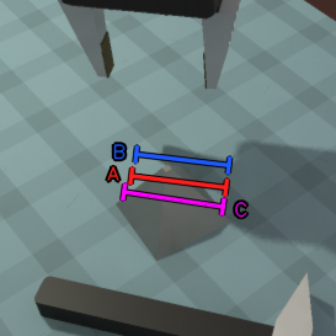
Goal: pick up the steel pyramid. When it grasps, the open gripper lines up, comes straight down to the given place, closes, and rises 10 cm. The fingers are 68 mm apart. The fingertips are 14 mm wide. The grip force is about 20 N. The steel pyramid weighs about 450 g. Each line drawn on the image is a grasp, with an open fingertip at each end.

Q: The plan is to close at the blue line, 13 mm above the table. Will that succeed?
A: No.
